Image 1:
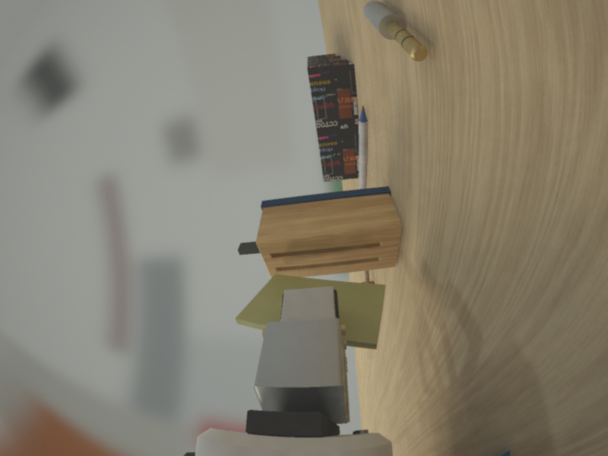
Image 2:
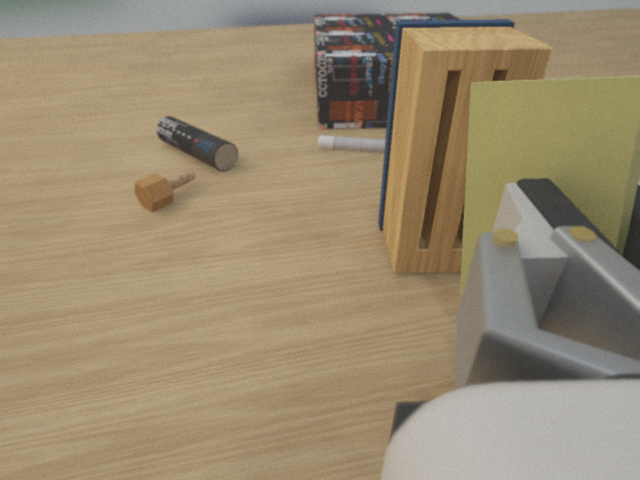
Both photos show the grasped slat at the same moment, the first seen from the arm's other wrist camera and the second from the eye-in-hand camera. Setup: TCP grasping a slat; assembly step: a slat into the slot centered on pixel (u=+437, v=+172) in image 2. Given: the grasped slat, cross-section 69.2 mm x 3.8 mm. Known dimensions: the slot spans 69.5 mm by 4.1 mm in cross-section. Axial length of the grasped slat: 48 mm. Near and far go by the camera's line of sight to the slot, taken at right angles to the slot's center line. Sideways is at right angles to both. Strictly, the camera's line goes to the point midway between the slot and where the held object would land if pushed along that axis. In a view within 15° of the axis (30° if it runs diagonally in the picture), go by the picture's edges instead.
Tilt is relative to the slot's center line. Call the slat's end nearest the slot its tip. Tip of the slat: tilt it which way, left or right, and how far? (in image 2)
29° to the right

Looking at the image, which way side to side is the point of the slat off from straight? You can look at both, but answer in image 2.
Left

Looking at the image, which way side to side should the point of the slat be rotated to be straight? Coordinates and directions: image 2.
Right

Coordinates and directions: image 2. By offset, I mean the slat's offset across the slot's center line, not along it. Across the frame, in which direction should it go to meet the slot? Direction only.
left

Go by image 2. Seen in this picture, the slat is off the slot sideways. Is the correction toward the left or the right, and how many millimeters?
Toward the left, 5.1 mm

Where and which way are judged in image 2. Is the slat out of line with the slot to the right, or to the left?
right
